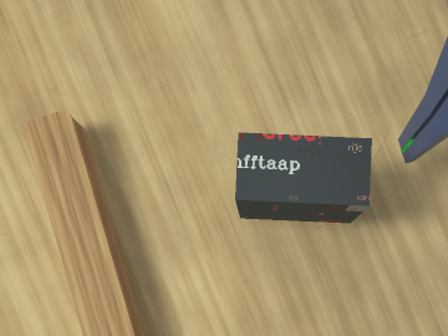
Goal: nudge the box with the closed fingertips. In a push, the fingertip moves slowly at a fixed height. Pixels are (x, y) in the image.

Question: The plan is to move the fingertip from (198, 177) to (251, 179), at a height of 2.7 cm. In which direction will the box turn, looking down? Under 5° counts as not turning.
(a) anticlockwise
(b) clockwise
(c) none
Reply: c
